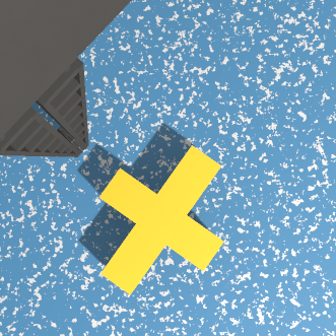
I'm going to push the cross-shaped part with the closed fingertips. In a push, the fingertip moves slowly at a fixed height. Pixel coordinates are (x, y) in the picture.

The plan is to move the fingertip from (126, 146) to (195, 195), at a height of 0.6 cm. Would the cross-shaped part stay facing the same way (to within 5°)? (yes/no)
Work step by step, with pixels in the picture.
In the picture, it goes mostly right.
The center of mass is at (162, 220).
The push's line passes above the center of mass.
Pushing right, above the center of mass, turns it clockwise.
Answer: no
